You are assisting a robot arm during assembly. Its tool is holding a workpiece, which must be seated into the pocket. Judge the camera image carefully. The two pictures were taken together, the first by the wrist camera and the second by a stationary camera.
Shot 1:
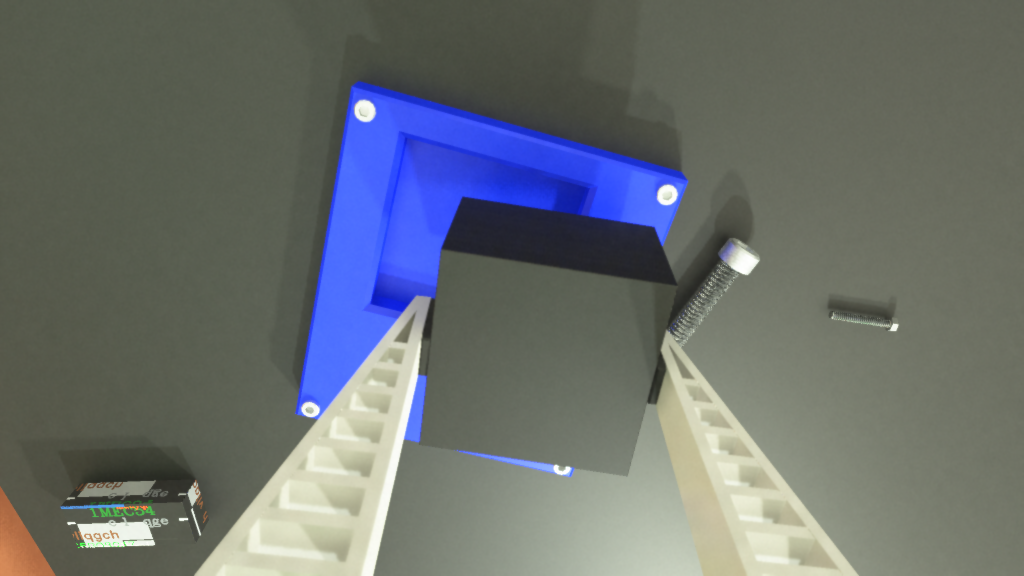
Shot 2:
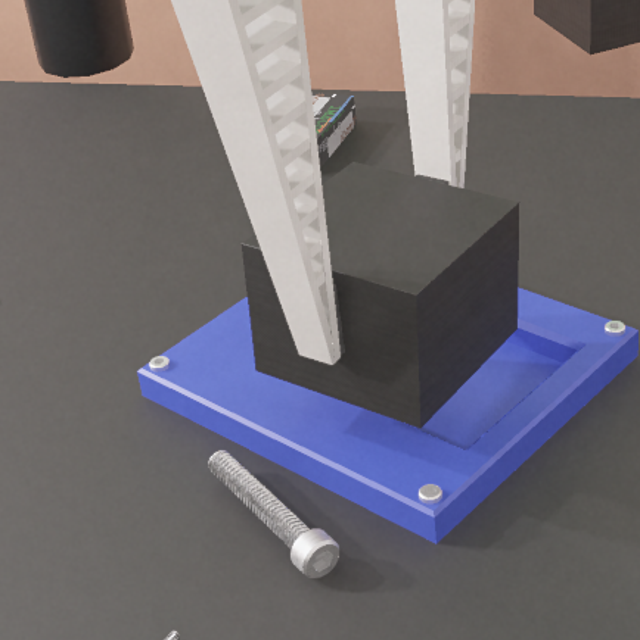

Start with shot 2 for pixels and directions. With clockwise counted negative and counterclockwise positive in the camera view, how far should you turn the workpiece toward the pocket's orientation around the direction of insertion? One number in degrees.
-7°

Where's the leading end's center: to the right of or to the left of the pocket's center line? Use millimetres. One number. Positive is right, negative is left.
-17

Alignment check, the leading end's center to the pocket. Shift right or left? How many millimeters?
17 mm right

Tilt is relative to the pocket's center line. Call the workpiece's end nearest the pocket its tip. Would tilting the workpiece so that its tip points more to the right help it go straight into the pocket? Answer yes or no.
yes

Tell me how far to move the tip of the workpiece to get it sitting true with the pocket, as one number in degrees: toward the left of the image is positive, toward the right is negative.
-2°

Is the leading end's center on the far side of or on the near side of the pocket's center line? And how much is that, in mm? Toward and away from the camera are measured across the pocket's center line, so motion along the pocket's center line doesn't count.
16 mm to the near side

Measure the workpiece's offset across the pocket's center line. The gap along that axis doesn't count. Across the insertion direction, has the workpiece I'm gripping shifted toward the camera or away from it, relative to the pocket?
It has shifted toward the camera.

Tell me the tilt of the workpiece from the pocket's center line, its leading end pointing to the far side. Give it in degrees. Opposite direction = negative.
-1
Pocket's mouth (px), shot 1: x=475, y=250
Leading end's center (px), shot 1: x=542, y=298
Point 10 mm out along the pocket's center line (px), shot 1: x=473, y=262
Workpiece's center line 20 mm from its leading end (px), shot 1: x=541, y=327
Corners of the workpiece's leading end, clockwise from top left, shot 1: x=462, y=196, x=654, y=226, x=614, y=390, x=442, y=363
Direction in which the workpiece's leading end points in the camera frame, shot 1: [0.05, -0.41, 0.91]
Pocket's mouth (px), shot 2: x=445, y=361
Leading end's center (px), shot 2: x=388, y=350
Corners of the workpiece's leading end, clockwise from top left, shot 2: x=255, y=371, x=360, y=282, x=517, y=329, x=420, y=429
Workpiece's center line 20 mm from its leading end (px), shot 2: x=385, y=294
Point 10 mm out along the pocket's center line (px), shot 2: x=443, y=335
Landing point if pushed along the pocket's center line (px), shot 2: x=392, y=396
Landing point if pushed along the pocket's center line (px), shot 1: x=541, y=275

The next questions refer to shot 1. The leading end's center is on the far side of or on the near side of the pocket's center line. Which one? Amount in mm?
8 mm to the far side
